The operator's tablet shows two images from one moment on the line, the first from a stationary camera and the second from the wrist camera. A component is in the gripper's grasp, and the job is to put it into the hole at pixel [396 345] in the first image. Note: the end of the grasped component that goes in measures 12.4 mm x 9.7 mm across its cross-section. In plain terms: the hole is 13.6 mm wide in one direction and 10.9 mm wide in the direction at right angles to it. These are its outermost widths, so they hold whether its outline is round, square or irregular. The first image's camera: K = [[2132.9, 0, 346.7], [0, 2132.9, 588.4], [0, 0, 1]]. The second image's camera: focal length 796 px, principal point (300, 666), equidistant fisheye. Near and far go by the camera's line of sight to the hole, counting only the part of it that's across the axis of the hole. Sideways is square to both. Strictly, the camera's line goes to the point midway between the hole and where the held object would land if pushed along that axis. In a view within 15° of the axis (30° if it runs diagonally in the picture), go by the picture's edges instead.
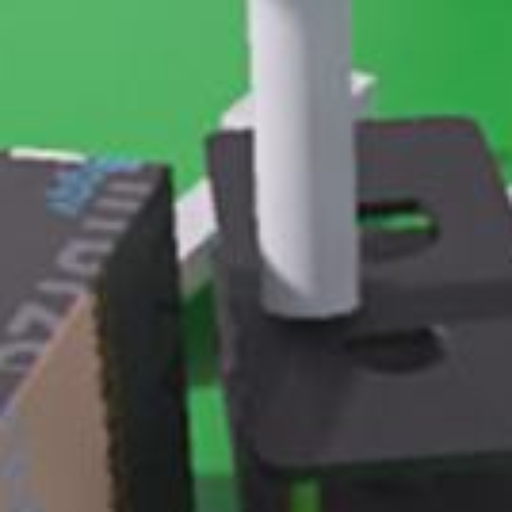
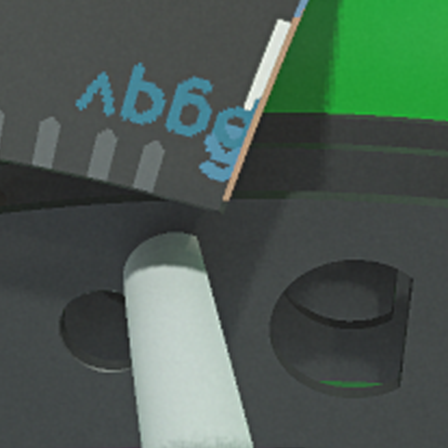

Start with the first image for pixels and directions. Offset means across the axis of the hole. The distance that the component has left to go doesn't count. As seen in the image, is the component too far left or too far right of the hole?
Too far left
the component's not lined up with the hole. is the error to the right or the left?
to the left
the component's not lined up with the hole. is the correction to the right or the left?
to the right
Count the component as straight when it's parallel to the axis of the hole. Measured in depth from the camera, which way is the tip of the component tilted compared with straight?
Toward the camera
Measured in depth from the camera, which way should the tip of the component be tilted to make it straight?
Away from the camera
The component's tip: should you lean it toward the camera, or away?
away
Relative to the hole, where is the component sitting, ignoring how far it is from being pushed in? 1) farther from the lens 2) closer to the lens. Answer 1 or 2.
1
